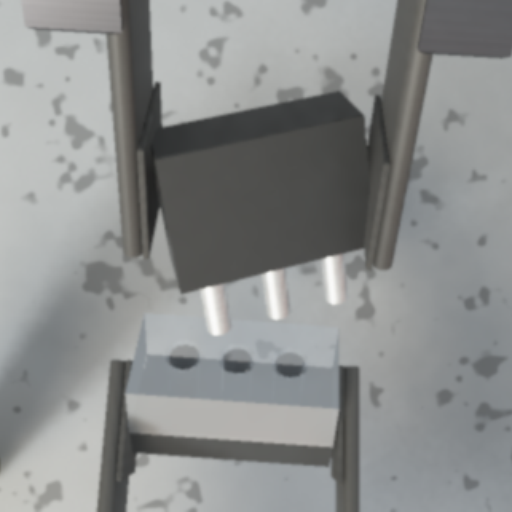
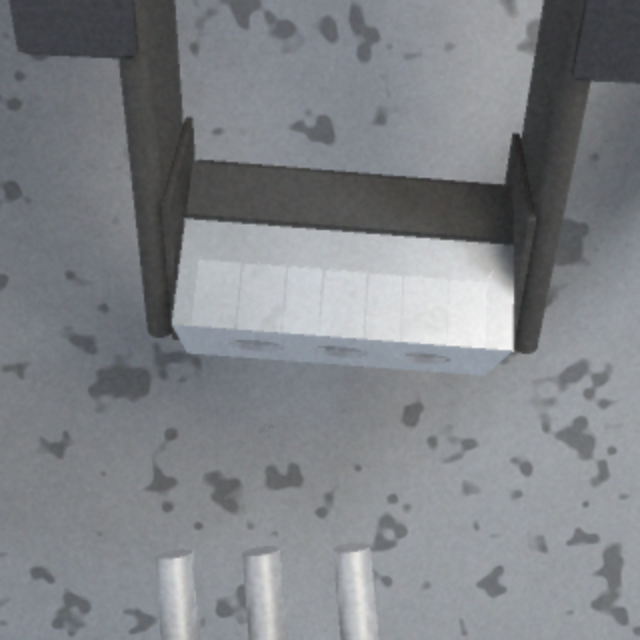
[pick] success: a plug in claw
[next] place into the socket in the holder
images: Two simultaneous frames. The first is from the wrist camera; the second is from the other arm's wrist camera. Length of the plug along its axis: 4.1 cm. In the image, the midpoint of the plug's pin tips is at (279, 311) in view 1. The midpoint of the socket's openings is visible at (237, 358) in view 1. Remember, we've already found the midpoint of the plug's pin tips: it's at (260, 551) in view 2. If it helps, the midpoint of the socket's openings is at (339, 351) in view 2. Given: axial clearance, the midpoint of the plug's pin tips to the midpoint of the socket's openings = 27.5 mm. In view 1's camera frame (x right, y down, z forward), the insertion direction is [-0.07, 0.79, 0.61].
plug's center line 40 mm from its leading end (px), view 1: (254, 128)
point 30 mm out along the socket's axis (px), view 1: (240, 267)
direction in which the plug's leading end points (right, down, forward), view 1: [0.10, 0.91, 0.41]
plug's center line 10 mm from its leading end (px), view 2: (267, 633)
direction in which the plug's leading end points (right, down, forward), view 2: [-0.10, -0.99, 0.12]
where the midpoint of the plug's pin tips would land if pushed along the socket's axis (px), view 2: (280, 336)
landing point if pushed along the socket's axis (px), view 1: (272, 394)

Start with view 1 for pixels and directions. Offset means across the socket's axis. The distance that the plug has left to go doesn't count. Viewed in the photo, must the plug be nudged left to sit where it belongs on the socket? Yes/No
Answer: Yes

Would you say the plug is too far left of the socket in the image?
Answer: No

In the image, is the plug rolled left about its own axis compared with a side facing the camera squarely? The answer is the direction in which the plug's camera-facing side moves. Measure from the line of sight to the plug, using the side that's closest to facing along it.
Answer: no

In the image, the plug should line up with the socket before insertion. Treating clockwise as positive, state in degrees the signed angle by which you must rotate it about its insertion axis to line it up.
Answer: +19°

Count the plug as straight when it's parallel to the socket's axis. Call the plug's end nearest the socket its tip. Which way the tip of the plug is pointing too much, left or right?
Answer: It points too much to the right.

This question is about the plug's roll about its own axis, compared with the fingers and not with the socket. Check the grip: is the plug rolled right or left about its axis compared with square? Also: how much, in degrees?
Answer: right, 16°

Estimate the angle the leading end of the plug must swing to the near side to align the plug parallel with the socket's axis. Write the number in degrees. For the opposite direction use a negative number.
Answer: -13

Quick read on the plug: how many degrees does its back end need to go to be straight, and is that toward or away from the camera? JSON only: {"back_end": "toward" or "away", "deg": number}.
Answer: {"back_end": "toward", "deg": 13}

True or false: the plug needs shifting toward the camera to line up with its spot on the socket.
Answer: False

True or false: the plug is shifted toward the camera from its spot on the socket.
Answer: True

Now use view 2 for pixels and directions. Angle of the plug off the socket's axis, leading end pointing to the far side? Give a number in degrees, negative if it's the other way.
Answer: -13

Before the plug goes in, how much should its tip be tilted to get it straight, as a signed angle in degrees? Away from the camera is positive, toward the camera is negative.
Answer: +13°
